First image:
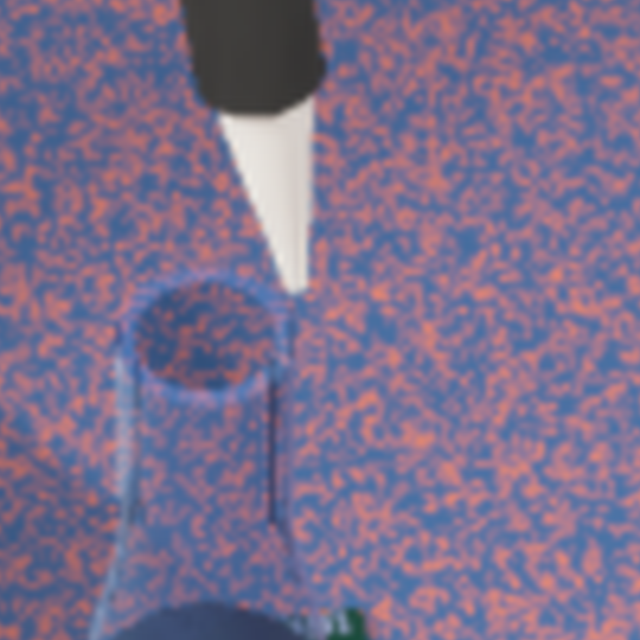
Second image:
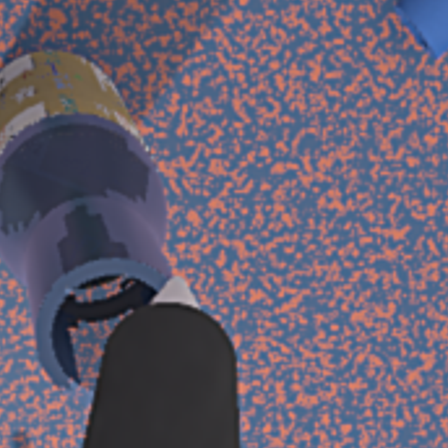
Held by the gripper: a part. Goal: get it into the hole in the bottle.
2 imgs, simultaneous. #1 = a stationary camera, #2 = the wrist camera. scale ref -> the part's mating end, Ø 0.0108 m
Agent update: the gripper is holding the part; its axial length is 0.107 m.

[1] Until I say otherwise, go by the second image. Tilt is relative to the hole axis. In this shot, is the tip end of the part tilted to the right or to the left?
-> It's tilted to the right.
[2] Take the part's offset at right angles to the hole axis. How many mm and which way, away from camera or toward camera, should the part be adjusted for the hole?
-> 5 mm away from the camera.
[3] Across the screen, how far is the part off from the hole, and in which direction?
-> 9 mm to the right
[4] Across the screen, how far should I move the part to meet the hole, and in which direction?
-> 9 mm to the left
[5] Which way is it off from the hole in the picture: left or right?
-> Right
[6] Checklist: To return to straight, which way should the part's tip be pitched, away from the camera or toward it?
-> The tip should be pitched 4° toward the camera.
